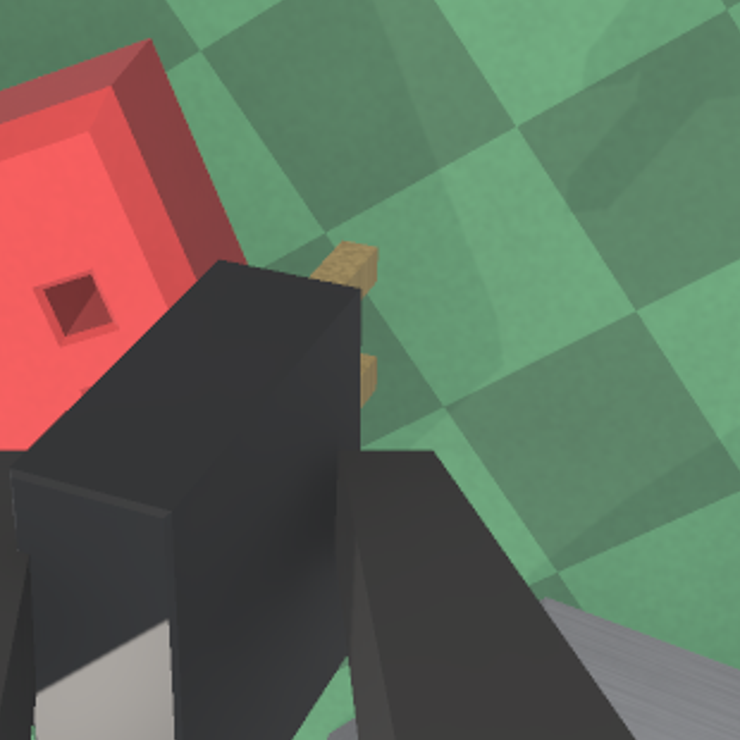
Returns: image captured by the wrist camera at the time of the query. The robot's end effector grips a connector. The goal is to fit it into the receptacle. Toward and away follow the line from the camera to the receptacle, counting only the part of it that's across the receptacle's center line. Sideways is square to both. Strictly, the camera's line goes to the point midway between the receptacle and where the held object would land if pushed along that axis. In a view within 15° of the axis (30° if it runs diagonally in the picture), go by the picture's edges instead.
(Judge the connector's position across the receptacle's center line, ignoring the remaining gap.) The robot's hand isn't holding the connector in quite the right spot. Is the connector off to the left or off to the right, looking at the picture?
It's off to the right.
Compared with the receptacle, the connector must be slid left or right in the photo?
Left
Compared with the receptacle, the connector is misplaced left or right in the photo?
Right
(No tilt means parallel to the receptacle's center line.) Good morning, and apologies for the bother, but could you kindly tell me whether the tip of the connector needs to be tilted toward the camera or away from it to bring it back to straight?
Away
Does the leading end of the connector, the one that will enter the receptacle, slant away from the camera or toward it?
toward
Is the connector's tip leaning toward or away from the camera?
It's leaning toward the camera.
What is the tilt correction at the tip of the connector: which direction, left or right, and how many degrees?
Left, 11°
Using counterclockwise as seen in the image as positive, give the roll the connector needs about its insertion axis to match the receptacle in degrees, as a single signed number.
23
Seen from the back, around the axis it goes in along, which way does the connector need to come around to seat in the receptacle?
Counterclockwise
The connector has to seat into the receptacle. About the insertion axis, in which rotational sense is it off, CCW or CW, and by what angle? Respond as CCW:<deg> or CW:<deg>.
CW:23
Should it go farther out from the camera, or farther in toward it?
Farther out from the camera, 11 mm.
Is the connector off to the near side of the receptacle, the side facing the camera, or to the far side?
near
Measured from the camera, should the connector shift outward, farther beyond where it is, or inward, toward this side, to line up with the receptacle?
Outward
